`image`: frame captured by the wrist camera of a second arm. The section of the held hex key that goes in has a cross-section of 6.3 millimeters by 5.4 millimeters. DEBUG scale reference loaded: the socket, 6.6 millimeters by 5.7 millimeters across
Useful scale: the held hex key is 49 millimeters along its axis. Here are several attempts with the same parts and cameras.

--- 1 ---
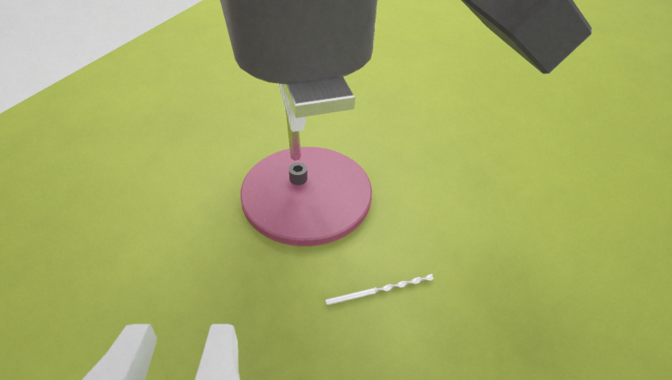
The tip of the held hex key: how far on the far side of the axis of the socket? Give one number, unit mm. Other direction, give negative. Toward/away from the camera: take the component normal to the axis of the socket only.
-2.6

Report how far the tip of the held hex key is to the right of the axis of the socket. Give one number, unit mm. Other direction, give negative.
-0.8

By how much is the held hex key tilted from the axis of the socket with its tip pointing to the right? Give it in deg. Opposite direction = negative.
1

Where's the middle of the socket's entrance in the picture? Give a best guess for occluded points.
[297, 168]

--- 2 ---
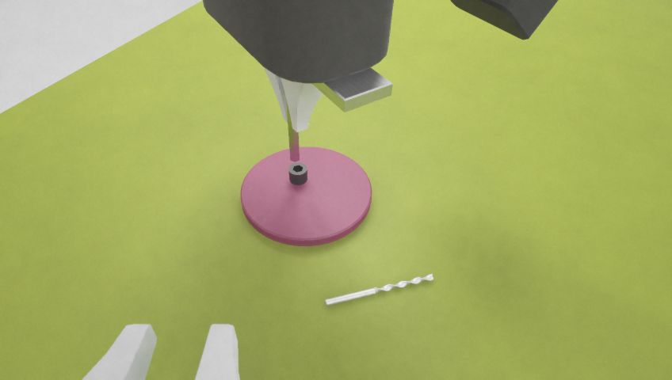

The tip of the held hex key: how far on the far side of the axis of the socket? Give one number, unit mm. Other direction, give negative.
-2.0

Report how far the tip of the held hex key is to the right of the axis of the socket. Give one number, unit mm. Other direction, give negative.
-1.4

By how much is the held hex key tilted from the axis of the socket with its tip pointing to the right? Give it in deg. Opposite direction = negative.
0

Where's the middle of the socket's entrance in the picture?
[297, 168]

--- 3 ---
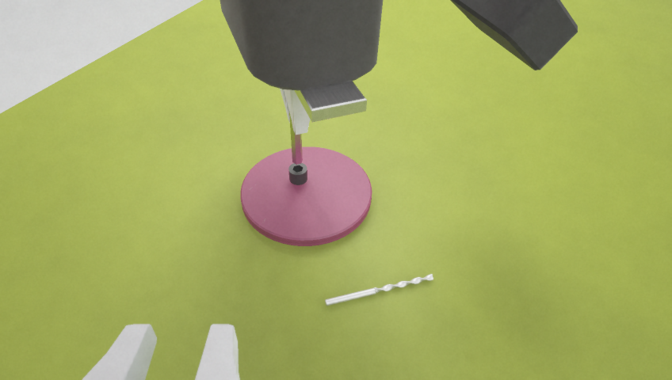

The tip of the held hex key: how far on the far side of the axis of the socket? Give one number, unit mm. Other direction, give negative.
0.0

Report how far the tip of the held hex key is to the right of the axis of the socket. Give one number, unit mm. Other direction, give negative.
0.0

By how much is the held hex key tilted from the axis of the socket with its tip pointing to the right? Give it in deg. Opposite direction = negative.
0

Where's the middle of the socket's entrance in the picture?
[297, 168]

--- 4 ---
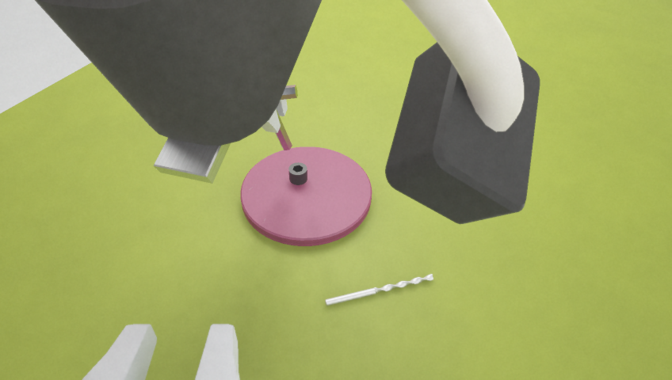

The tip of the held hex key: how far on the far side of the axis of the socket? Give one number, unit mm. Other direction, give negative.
-1.2

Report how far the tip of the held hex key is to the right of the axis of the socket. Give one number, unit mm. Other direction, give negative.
-5.4

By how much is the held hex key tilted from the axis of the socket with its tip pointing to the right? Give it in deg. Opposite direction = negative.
12

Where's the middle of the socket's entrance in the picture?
[297, 168]

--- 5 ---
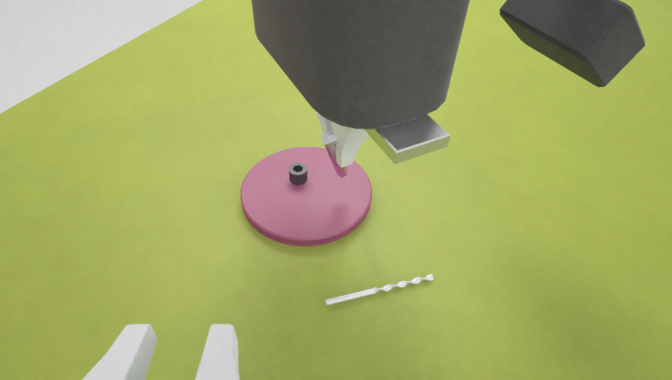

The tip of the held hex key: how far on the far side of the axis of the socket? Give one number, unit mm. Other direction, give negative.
-12.0

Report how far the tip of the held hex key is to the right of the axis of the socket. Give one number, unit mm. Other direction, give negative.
26.2

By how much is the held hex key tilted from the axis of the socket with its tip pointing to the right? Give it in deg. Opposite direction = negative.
11

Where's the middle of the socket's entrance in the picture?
[297, 168]

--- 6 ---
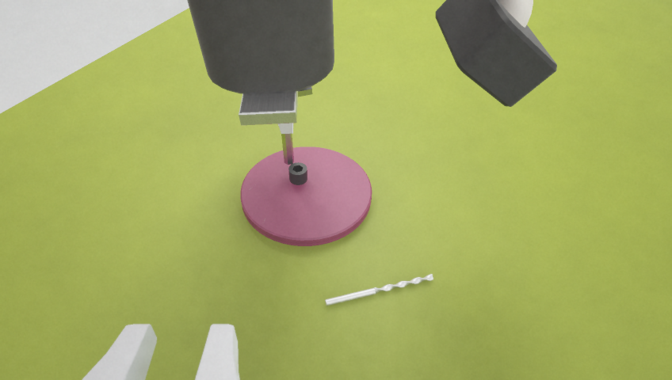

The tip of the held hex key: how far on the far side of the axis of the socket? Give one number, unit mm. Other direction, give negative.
5.8

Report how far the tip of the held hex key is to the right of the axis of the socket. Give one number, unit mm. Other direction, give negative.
-5.0

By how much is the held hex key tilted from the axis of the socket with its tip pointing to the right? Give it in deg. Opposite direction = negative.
1

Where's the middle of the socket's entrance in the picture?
[297, 168]
